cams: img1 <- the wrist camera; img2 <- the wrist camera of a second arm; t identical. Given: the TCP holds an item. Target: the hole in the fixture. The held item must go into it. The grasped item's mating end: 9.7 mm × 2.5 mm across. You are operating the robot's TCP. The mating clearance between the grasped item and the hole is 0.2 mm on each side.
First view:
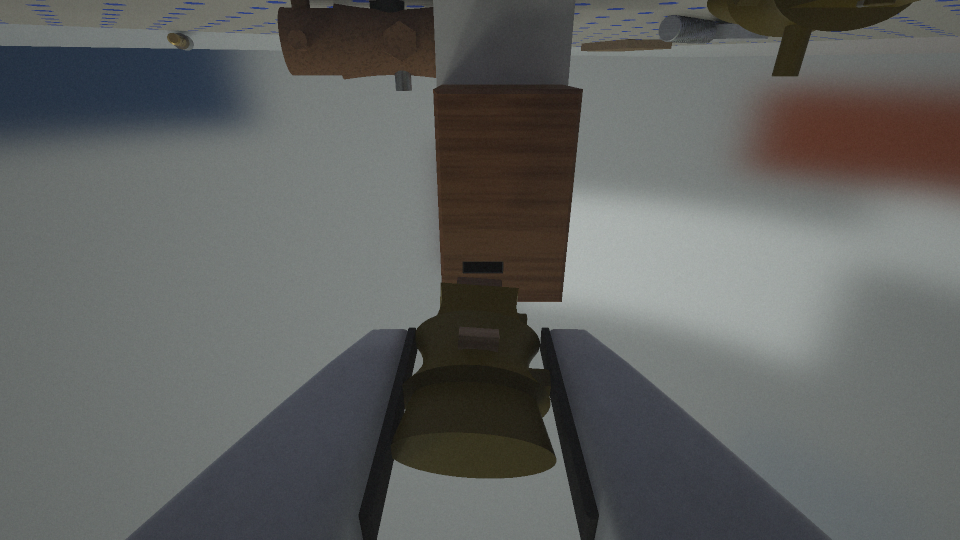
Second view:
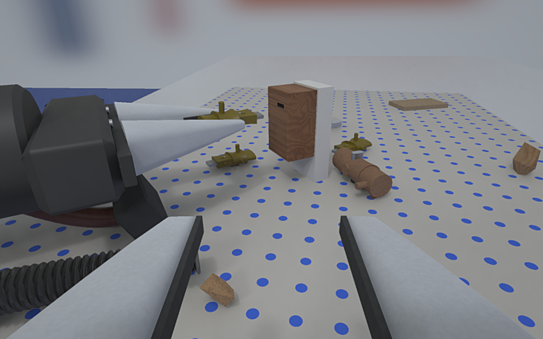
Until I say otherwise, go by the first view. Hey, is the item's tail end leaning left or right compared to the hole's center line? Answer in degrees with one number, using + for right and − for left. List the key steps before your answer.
Leading end at [479, 282]
30 mm back along its center line: [475, 375]
If it were straight, that would be at [479, 372]
The difference has a component of 4.0 px left
At about 6.39 px/mm, that's 4.0 / 6.39 = 0.6 mm
Its tail end leans asin(0.6 / 30) = 1° that way, so its leading end points right
So: -1
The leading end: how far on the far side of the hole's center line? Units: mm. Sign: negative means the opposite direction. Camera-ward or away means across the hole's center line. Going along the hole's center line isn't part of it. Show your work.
The first view: leading end at [479, 282], hole at [482, 267]
The second view: leading end at [260, 114], hole at [280, 105]
Let g be the gap along the axis, d the offset away from the first view's camera, and s the offset to the right in the first view
s ≈ -0.9 mm
In the first view it looks 3.4 mm out along the axis: 0.44 g + 0.9 d + 0.01 s = 3.4
In the second view it looks 15.4 mm out along the axis: 0.88 g - 0.12 d + 0.46 s = 15.4
Solving: g = 17.3 mm, d = -4.7 mm
So: -4.7
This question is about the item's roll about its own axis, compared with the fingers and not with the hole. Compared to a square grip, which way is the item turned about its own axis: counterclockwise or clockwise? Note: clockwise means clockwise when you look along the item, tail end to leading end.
clockwise
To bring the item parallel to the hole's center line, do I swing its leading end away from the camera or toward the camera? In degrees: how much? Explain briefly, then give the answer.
If it were straight, the item would be seen about 28° from end-on
It's seen about 29° from end-on
Its tail end leans 29 - 28 = 1° away from the camera, so its leading end points toward the camera
So: away, 1°
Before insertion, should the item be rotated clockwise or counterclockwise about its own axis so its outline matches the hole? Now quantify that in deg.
counterclockwise, 4°
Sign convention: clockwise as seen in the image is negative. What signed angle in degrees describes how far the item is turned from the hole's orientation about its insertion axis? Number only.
-4
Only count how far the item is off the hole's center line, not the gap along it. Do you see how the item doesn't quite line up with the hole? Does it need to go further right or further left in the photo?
It needs to go further right.
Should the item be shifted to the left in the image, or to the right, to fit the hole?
It should be shifted to the right.
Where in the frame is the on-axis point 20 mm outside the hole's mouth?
[483, 307]
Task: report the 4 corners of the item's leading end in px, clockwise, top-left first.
[458, 276], [500, 279], [499, 288], [458, 286]
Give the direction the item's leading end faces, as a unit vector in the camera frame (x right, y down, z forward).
[0.02, -0.45, 0.89]
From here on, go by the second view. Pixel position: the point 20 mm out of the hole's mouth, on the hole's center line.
[256, 108]
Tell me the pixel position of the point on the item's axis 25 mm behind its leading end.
[229, 119]
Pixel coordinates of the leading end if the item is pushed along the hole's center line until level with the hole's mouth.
[281, 111]
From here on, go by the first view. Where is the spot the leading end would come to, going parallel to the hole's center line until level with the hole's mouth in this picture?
[479, 251]
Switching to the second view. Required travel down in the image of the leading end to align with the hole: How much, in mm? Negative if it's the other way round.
-4.7
